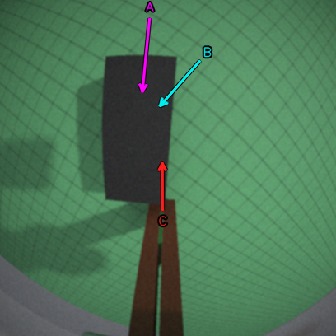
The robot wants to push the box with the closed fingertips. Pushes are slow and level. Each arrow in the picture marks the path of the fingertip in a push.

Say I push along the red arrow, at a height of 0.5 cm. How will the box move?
It slides, and turns counterclockwise by about 5° (seen from above).
